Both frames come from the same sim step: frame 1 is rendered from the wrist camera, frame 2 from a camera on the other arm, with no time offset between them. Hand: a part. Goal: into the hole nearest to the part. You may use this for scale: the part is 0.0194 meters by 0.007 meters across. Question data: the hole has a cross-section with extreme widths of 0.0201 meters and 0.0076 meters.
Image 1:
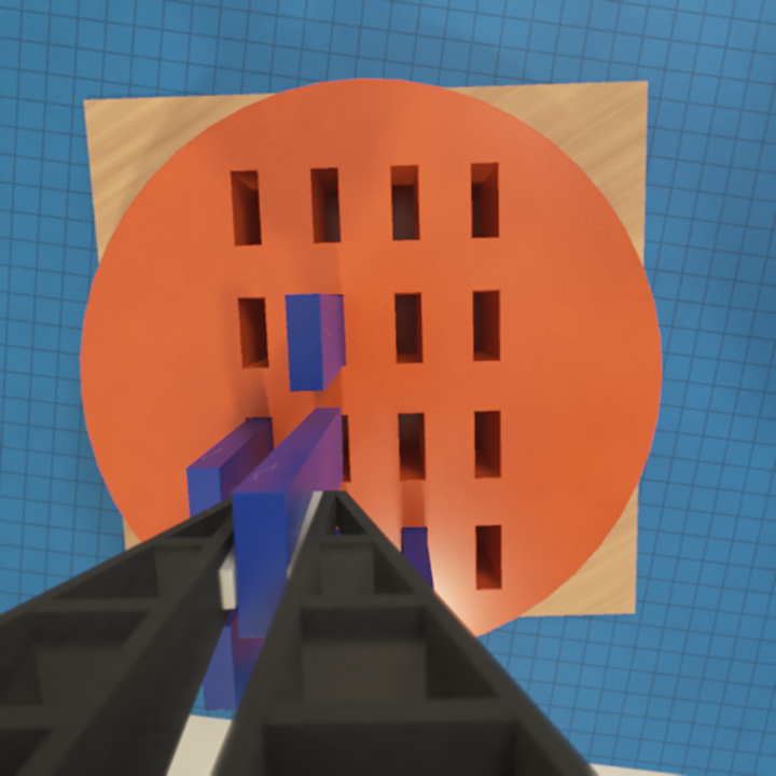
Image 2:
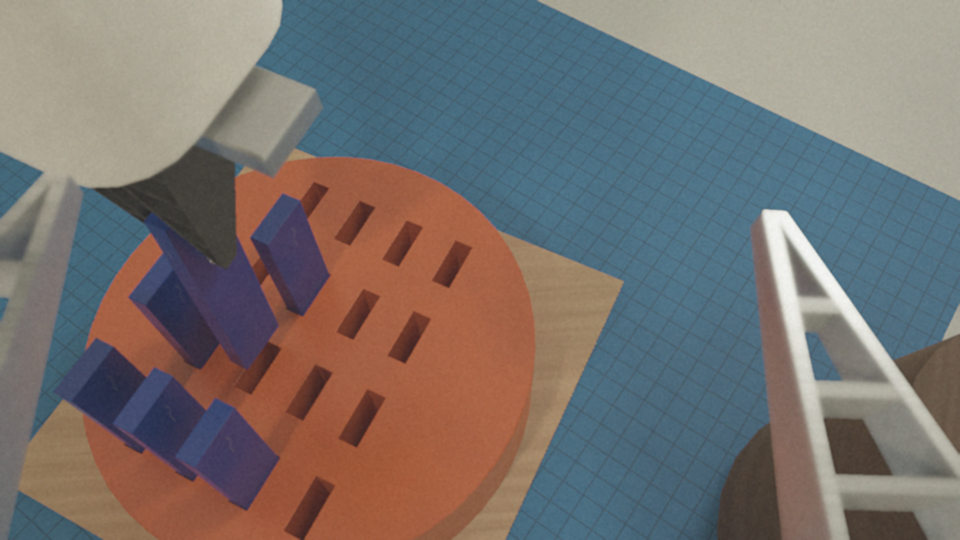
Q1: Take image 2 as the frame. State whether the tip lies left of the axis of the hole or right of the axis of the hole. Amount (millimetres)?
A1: right, 1.5 mm
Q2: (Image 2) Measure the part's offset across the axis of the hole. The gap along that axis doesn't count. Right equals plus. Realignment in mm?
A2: -1.5 mm
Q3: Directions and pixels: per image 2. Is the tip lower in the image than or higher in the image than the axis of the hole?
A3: higher
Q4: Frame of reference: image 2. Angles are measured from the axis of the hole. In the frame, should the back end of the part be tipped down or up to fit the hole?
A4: down
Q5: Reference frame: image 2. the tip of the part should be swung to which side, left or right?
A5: right
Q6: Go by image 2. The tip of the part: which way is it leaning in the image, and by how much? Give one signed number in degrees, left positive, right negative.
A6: 2°
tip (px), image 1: (329, 442)
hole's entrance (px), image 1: (336, 449)
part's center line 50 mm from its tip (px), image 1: (302, 491)
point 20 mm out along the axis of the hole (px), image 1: (328, 468)
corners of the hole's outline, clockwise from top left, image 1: (321, 416), (347, 415), (350, 482), (324, 483)
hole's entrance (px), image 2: (257, 367)
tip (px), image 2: (255, 343)
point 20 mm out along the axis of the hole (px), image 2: (242, 344)
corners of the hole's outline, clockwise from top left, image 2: (264, 340), (281, 348), (250, 394), (233, 386)
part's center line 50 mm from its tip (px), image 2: (215, 270)
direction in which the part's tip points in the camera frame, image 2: [0.00, 0.53, 0.85]
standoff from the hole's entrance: 10.8 mm
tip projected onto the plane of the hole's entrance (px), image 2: (263, 355)
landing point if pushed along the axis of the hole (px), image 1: (333, 434)
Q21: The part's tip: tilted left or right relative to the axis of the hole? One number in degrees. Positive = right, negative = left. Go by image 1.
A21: 0
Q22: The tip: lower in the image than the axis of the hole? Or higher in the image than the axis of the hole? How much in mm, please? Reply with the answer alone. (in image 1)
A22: higher, 4.6 mm
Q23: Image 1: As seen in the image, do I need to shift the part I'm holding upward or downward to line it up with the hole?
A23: downward
